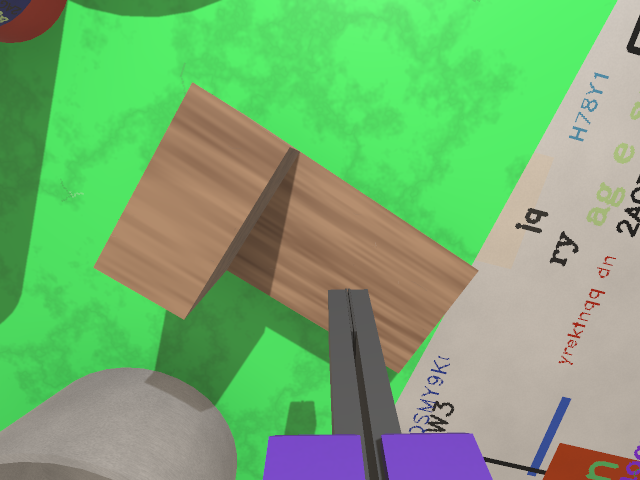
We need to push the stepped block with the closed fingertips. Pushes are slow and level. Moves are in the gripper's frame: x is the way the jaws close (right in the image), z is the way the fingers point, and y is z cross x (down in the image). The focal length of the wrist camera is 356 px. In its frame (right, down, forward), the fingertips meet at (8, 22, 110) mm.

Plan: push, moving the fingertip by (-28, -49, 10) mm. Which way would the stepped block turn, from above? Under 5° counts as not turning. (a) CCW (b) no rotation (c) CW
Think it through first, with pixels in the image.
The push goes from (347, 312) to (246, 147).
In the image, it goes mostly up.
The center of mass is at (286, 231). Projected to the push's height, it's at (274, 255).
The push's line passes right of the center of mass.
Pushing up, right of the center of mass, turns it counterclockwise.
Answer: a

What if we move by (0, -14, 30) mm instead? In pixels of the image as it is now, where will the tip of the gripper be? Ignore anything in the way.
(341, 232)

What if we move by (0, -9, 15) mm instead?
(344, 264)

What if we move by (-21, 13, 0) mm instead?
(282, 347)

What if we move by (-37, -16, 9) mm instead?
(228, 255)
